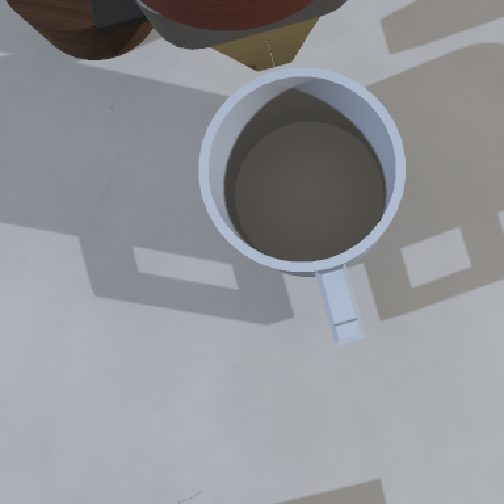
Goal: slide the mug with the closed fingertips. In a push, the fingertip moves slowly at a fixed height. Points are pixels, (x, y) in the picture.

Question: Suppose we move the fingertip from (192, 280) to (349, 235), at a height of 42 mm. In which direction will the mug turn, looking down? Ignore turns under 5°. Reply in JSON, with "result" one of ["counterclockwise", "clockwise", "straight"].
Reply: {"result": "counterclockwise"}
